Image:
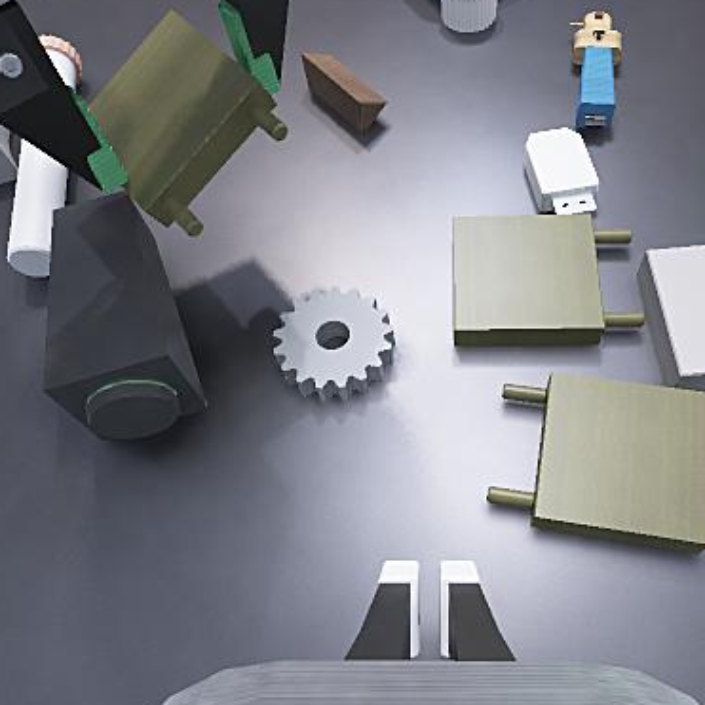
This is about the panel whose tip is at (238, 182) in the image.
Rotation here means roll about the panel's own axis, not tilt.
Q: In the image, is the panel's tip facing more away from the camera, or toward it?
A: toward

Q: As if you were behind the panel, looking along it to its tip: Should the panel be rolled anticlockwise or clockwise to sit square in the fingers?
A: anticlockwise

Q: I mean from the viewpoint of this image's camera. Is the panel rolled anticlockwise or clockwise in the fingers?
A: anticlockwise

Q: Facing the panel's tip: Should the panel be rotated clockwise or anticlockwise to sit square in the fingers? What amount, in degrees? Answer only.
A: clockwise, 20°

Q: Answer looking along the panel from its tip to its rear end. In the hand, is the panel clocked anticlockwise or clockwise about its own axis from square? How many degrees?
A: anticlockwise, 20°
